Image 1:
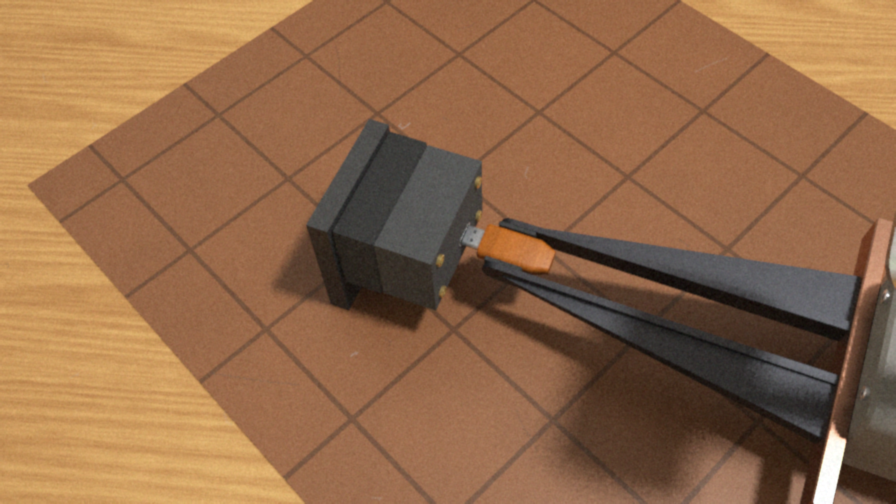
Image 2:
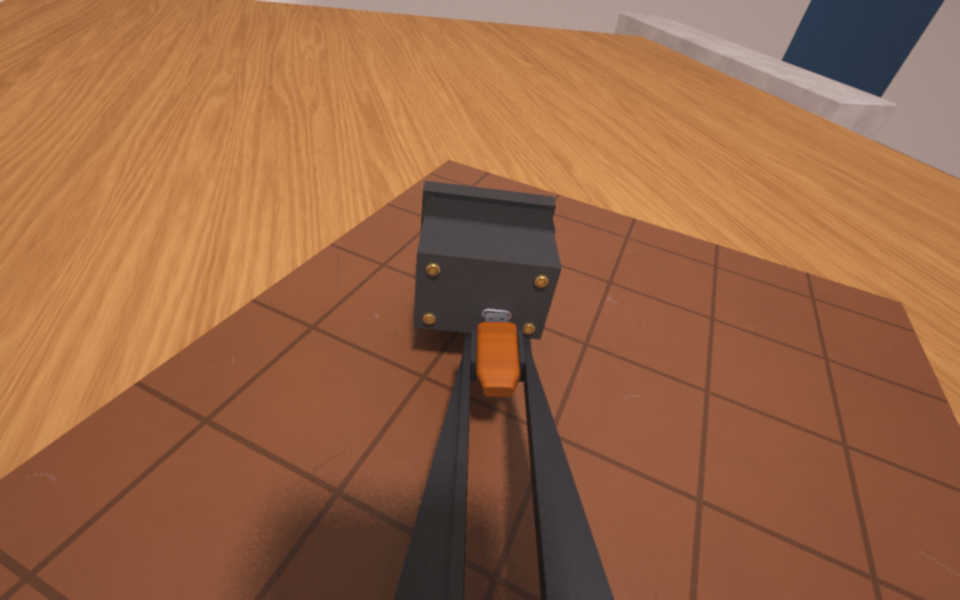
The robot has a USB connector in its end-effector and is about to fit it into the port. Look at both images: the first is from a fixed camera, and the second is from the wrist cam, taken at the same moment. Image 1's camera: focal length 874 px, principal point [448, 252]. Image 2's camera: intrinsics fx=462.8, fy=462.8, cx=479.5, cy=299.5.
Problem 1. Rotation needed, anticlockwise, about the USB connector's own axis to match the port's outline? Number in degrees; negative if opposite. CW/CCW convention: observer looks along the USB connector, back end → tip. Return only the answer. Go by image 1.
-6.9

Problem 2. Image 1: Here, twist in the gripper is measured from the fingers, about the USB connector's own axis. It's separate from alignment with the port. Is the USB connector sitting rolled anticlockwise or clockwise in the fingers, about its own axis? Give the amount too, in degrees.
0.0°

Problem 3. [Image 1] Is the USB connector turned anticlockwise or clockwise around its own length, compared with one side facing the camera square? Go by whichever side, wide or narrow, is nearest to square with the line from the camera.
Clockwise

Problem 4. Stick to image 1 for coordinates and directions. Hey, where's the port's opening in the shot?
[464, 234]

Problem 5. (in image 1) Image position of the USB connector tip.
[465, 234]

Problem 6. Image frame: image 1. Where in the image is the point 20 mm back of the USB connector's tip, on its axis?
[516, 251]

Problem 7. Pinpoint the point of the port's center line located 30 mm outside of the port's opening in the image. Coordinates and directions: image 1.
[541, 259]

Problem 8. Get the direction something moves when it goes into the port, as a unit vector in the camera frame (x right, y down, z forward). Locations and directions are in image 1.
[-0.92, -0.31, 0.23]

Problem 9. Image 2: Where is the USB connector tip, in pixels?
[496, 315]

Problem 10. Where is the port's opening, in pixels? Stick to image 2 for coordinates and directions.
[496, 314]

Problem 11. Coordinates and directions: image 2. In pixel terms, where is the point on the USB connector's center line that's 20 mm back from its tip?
[497, 357]

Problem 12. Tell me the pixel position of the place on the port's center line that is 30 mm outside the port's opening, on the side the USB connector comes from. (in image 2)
[498, 381]

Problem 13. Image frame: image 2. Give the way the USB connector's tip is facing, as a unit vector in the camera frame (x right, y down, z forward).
[0.01, -0.64, 0.77]

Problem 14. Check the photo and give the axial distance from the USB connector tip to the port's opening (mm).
0.2

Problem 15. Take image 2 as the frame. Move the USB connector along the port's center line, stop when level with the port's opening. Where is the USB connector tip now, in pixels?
[496, 314]

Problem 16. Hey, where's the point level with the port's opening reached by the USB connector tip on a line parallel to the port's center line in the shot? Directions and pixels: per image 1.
[464, 234]
